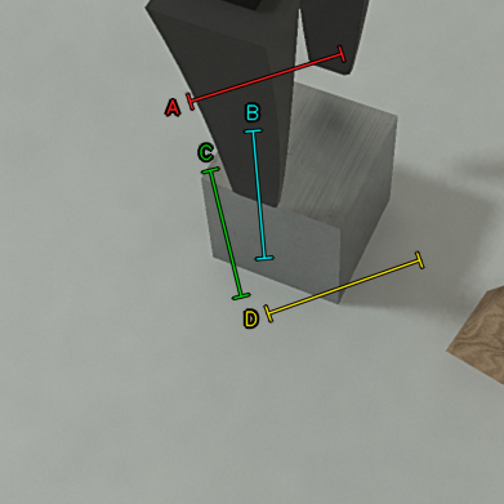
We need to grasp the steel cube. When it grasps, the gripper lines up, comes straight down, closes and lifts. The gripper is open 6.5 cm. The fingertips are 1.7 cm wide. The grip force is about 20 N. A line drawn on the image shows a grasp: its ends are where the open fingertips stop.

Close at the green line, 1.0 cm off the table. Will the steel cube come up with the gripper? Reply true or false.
false
